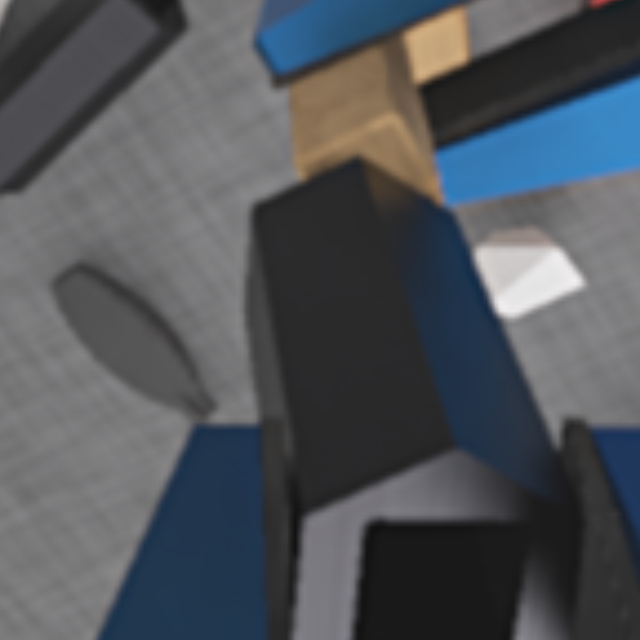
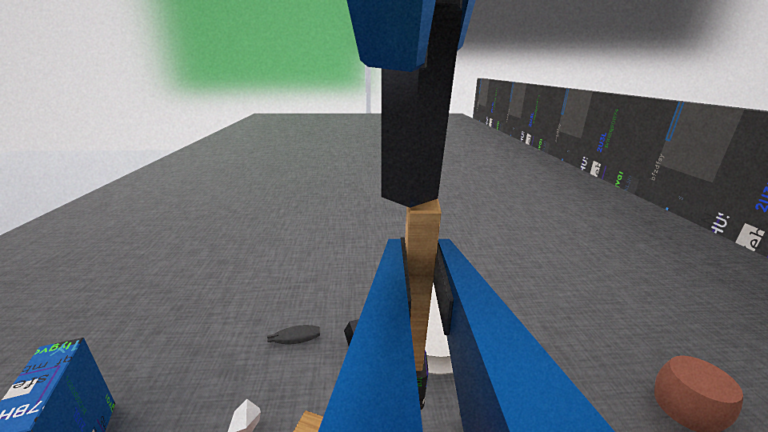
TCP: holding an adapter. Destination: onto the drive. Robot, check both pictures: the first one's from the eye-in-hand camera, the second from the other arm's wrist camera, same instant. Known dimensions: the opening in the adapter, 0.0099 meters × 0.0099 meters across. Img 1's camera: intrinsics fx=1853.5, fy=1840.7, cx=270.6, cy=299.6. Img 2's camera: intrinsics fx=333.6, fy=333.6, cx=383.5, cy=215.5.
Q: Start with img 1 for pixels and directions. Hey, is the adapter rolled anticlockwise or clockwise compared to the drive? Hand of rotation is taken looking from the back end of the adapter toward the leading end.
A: Clockwise

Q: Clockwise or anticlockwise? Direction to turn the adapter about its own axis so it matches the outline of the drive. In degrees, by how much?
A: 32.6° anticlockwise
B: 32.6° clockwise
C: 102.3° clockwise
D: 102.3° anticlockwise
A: A

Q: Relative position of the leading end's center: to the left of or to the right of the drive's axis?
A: Left

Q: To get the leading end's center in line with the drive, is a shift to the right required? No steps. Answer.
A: Yes

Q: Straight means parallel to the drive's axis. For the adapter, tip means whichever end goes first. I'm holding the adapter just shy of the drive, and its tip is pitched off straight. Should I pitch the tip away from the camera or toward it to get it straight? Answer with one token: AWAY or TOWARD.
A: TOWARD

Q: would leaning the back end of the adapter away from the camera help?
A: yes

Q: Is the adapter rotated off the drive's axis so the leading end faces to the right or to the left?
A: Left

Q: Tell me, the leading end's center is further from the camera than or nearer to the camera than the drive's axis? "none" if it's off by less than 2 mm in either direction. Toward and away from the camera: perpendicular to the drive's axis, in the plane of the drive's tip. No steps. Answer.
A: Further

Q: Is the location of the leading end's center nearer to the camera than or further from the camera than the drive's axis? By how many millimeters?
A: Further, 5.4 mm
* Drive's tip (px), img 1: [370, 186]
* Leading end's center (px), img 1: [347, 261]
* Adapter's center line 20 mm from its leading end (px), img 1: [379, 373]
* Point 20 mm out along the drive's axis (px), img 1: [388, 299]
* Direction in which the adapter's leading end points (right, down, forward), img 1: [-0.07, -0.43, 0.90]
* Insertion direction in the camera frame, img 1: [-0.02, -0.46, 0.89]
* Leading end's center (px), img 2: [409, 189]
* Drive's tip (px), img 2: [423, 202]
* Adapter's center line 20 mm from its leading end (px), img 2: [413, 127]
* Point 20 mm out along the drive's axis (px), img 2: [429, 139]
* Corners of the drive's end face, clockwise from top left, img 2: [408, 195], [436, 195], [439, 210], [410, 210]
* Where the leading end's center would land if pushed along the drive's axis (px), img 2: [408, 195]
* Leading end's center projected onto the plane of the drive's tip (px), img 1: [346, 249]
